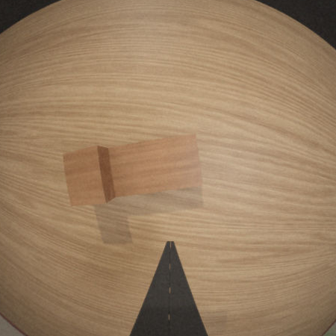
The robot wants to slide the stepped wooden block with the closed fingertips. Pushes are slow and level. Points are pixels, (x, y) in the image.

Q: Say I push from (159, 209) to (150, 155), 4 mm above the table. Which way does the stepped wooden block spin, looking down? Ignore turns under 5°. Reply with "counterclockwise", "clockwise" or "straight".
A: counterclockwise

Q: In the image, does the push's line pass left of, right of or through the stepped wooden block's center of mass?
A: Right of it

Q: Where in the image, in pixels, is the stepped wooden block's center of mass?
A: (123, 170)

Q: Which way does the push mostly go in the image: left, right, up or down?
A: up
